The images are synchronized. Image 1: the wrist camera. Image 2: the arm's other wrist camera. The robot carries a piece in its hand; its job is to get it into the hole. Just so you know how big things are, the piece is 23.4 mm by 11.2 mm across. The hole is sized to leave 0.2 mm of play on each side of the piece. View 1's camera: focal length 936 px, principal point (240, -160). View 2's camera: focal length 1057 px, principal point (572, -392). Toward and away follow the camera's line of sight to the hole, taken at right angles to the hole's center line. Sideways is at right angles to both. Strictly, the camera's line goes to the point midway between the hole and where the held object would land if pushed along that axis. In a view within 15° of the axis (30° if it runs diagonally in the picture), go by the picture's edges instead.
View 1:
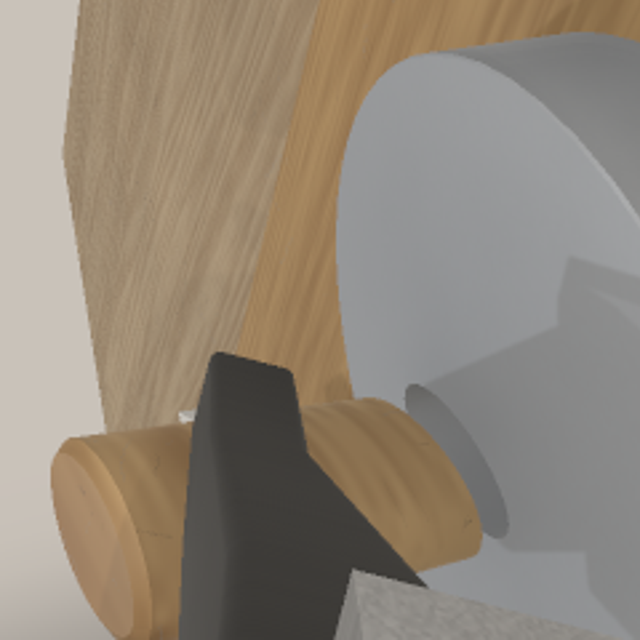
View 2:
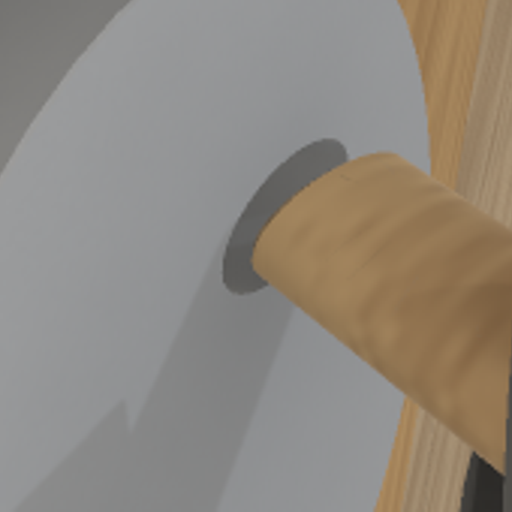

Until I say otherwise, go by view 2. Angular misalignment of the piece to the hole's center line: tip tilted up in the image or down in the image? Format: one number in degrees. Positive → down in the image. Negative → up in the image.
-20

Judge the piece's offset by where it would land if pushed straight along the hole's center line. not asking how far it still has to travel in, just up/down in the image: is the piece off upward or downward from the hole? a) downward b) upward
b

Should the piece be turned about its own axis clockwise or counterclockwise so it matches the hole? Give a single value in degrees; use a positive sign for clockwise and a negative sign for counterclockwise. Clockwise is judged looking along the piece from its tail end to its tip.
-5

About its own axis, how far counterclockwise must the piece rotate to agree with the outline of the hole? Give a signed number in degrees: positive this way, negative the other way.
5

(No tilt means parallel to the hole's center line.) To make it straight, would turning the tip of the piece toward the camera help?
Yes

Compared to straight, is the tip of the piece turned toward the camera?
No
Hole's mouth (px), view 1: (451, 455)
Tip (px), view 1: (418, 470)
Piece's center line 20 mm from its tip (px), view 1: (290, 496)
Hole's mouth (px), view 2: (291, 211)
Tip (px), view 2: (327, 206)
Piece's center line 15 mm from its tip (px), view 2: (430, 281)
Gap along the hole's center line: 4.5 mm
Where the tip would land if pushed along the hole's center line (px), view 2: (292, 200)
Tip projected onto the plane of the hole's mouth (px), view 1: (450, 461)
